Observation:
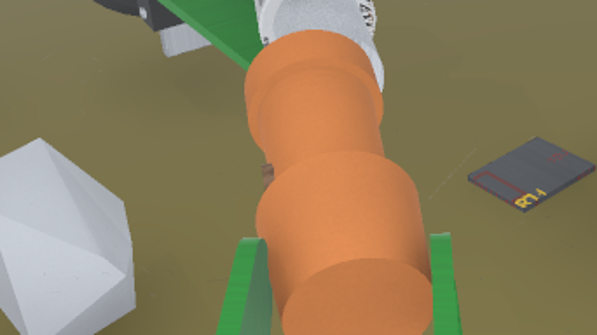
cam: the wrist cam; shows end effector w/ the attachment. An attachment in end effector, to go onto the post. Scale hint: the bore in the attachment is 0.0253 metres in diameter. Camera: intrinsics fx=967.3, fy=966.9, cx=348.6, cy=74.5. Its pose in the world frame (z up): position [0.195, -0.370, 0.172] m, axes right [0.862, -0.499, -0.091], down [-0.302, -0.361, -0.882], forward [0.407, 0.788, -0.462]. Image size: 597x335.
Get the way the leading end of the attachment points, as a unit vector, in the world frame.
[0.36, 0.92, 0.14]
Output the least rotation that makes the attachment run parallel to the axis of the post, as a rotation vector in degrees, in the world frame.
[-7, 3, 0]
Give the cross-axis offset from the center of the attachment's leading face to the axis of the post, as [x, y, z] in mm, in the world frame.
[5.5, -2.2, -1.3]
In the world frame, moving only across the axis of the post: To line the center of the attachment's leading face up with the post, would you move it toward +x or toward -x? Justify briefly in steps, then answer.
Move to the right ≈ 5.7 mm, along [0.92, -0.37, 0.13]
Move away from the viewer ≈ 2.0 mm, along [0.12, -0.03, -0.99]
x: 5.7 × 0.92 + 2.0 × 0.12 = 5.5 mm
So: +x
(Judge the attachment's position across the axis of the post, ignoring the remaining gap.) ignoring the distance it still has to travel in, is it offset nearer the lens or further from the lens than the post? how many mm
nearer the lens, 2.0 mm
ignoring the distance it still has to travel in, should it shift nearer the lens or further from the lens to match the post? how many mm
further from the lens, 2.0 mm
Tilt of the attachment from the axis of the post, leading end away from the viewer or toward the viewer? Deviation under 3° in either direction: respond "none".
Toward
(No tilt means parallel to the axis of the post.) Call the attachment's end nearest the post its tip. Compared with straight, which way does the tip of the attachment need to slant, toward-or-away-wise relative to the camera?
Away from the camera
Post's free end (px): [334, 81]
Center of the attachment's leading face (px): [309, 84]
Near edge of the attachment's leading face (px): [294, 31]
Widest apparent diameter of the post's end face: 101 px
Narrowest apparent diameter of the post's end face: 88 px
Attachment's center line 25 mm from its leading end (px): [324, 153]
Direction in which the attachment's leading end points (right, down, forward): [-0.16, -0.56, 0.81]
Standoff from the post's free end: 2.0 mm
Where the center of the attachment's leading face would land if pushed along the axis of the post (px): [308, 80]
